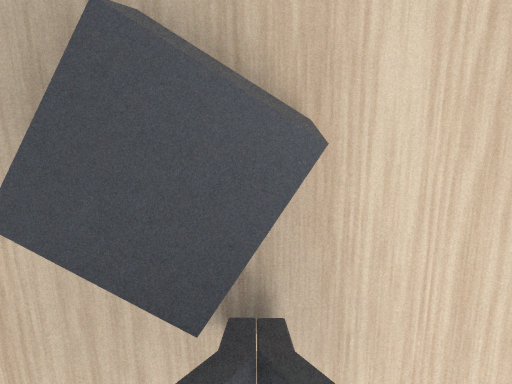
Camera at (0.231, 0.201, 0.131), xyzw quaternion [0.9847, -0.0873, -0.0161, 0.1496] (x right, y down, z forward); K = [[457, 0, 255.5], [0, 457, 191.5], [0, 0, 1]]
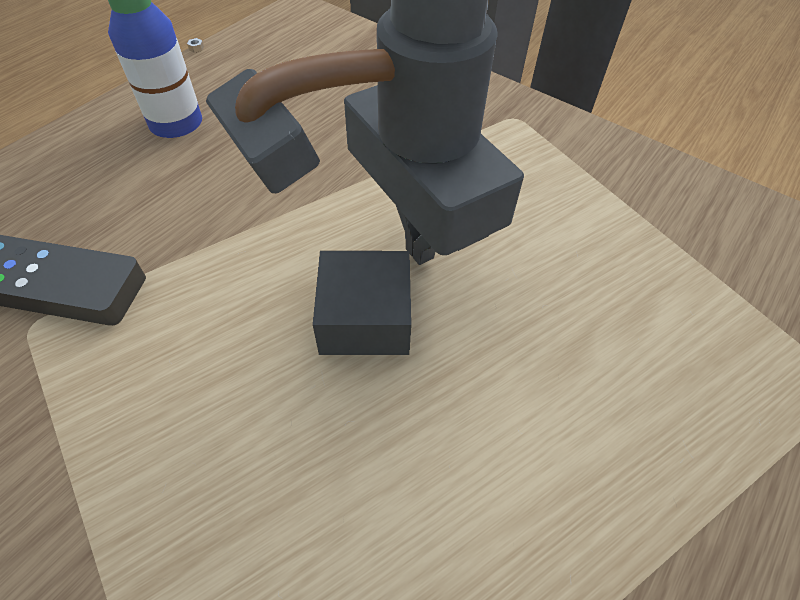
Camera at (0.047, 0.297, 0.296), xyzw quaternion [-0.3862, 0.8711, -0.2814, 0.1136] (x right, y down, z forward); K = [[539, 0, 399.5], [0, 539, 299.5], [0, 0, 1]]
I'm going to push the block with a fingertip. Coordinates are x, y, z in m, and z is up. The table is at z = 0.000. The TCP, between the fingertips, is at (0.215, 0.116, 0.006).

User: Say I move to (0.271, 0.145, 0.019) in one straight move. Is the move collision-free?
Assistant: Yes

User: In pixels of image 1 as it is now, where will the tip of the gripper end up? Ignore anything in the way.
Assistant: (447, 241)
